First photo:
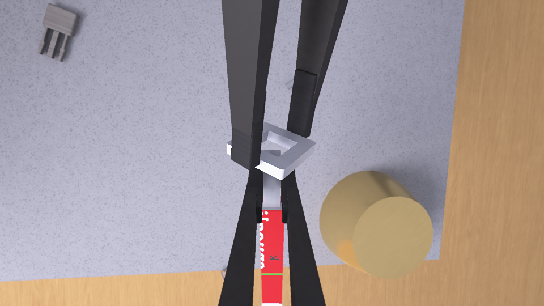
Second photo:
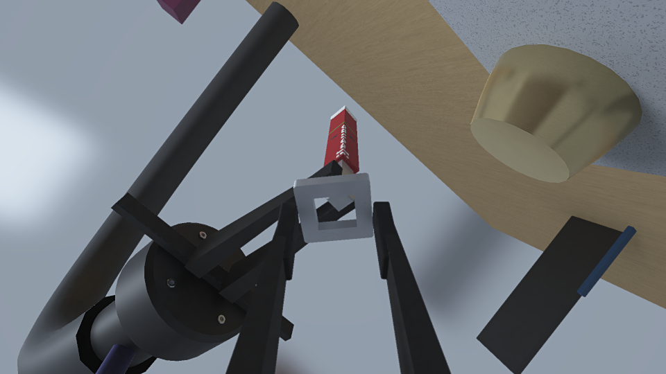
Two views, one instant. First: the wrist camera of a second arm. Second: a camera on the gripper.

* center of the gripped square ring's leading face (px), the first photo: [271, 152]
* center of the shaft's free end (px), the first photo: [271, 153]
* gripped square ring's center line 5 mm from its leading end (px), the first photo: [272, 143]
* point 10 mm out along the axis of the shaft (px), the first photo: [271, 135]
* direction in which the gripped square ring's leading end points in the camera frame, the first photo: [-0.10, 0.84, 0.53]
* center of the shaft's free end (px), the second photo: [339, 200]
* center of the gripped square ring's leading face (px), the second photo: [335, 205]
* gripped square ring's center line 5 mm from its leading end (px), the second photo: [335, 212]
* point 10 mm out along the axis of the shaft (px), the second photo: [339, 212]
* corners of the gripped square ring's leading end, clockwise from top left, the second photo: [293, 179], [368, 172], [372, 229], [305, 235]
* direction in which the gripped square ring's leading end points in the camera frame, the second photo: [0.00, -0.56, 0.83]
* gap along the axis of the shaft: 0.22 cm
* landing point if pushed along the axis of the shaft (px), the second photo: [335, 203]
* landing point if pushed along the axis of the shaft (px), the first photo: [271, 156]
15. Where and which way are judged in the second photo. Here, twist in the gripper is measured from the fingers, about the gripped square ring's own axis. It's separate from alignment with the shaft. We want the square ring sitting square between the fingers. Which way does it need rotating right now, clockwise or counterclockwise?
It needs rotating clockwise, by 6°.
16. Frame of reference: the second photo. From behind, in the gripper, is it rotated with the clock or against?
against
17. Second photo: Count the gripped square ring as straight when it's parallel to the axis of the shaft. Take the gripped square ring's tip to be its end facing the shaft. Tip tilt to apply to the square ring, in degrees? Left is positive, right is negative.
-3°
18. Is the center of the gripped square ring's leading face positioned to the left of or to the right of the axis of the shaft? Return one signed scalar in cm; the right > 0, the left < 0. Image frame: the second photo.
-0.18
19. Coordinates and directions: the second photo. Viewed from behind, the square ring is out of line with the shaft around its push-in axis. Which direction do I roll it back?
Counterclockwise
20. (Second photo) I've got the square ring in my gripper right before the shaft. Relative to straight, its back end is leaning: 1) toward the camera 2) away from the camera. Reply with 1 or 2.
2
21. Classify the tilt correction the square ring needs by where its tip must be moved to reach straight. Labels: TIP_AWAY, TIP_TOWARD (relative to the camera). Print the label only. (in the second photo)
TIP_AWAY
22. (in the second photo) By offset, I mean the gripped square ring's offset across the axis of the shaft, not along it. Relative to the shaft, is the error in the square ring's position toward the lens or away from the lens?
Away from the lens
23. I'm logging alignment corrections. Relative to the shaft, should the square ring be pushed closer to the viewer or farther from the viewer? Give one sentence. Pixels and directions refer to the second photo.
It should be pushed closer to the viewer.
